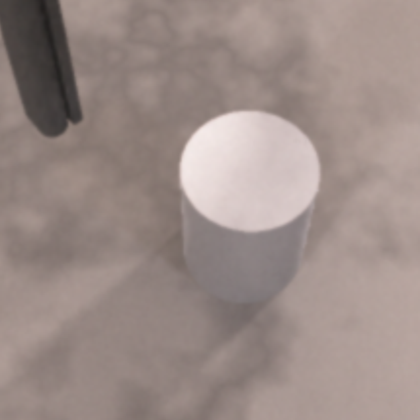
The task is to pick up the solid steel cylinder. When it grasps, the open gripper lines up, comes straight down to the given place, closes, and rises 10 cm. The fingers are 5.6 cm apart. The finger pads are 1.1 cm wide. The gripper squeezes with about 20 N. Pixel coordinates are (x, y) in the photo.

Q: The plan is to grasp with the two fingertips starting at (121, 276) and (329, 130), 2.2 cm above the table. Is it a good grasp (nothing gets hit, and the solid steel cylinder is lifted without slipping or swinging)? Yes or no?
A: Yes
